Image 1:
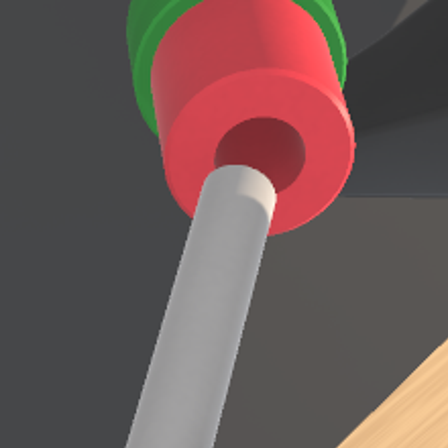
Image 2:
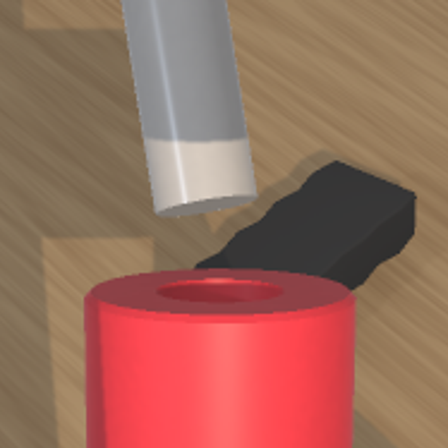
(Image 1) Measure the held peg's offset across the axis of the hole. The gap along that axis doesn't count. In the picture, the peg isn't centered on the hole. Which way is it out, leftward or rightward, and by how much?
Leftward, 2.3 mm
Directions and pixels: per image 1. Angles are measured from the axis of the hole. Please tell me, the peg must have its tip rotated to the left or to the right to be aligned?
To the left.
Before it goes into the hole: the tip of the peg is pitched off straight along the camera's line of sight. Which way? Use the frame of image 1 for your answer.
Toward the lens
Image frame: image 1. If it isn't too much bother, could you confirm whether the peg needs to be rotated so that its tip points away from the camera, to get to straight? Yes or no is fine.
Yes
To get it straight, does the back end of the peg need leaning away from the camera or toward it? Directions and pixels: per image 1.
Toward the camera
